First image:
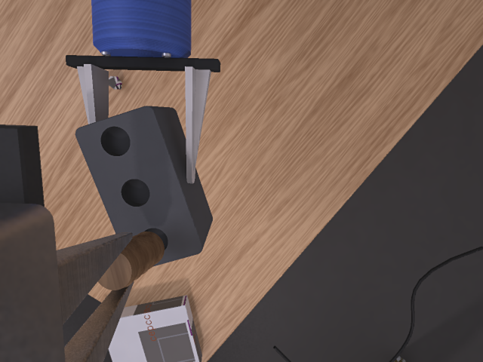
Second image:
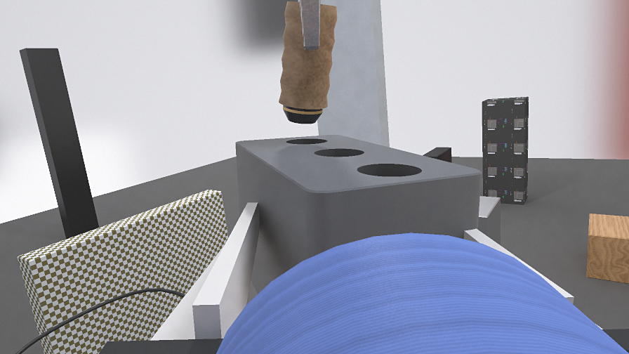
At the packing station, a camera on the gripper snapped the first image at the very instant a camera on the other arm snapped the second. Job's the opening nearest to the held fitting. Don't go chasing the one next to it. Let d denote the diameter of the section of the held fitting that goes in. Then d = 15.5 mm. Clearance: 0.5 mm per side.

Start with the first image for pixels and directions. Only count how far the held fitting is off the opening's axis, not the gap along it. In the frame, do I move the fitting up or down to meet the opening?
down
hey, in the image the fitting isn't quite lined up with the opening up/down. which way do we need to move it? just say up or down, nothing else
down
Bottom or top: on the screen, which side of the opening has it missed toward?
top
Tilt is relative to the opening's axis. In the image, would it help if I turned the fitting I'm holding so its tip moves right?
No
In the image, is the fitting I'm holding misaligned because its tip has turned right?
Yes
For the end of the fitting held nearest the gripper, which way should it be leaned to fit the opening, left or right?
right
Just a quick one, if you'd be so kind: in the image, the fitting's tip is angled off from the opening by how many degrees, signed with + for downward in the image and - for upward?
+9°
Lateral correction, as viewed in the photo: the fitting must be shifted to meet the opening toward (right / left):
Left
